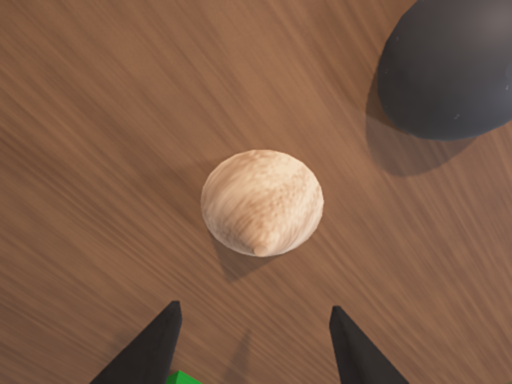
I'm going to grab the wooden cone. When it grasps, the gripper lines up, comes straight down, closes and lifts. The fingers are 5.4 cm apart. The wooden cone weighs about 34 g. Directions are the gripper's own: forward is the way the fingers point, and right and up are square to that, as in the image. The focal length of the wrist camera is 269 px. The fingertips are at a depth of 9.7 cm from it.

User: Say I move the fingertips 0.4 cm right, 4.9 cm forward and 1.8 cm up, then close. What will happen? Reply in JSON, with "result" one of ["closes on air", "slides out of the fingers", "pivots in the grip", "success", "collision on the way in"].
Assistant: {"result": "slides out of the fingers"}
